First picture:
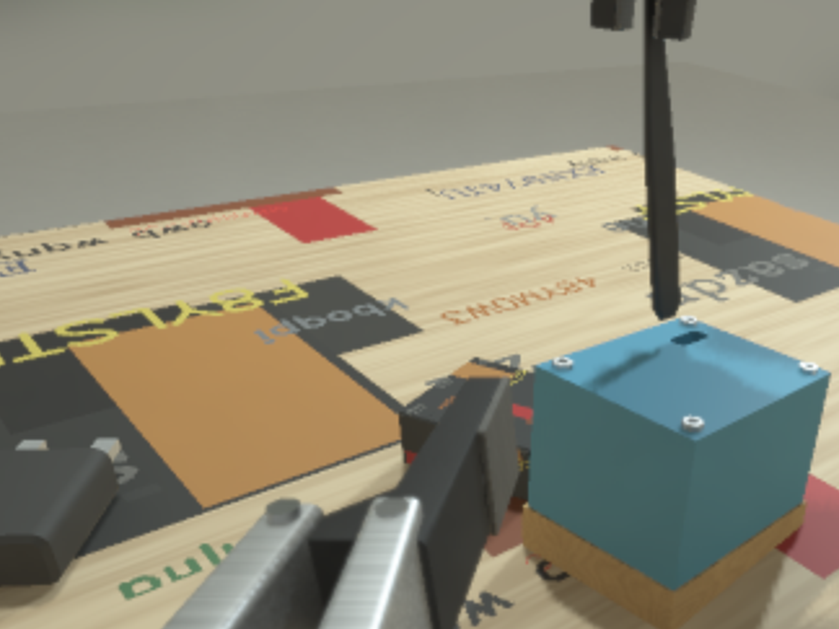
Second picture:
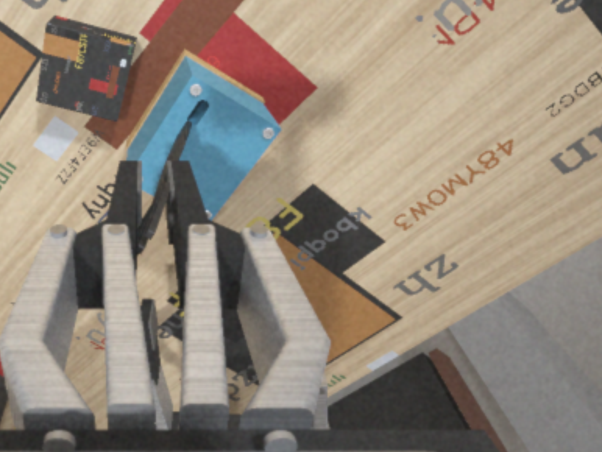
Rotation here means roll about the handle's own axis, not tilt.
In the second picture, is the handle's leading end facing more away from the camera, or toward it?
away

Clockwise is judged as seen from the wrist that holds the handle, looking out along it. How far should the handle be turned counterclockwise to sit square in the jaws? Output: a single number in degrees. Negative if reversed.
29.7

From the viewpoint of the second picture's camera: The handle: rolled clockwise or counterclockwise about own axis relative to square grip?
clockwise
